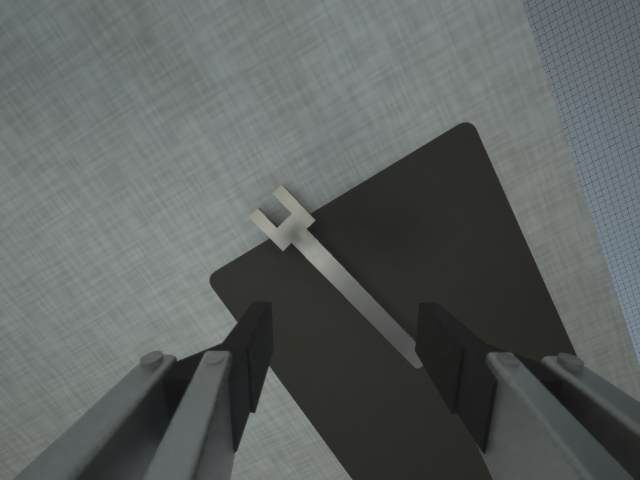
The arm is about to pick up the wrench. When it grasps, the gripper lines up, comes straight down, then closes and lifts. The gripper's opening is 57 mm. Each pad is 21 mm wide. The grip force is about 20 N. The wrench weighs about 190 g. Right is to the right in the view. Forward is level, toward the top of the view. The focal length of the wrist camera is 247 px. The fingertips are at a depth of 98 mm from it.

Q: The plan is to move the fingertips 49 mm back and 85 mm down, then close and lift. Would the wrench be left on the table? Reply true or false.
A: true

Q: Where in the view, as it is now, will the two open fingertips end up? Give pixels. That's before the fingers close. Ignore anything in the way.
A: [295, 324] and [369, 325]

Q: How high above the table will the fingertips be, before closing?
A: 6 mm

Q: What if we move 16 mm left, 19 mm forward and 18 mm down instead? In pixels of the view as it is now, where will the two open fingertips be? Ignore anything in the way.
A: [243, 266] and [369, 267]

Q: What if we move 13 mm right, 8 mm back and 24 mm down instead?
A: [307, 315] and [422, 315]

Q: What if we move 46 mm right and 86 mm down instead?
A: [357, 263] and [434, 263]

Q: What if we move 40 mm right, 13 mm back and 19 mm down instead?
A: [363, 330] and [482, 330]

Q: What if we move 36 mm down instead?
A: [285, 290] and [391, 290]

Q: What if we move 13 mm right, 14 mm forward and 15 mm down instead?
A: [307, 278] and [435, 279]

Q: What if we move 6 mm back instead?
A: [272, 339] and [414, 339]
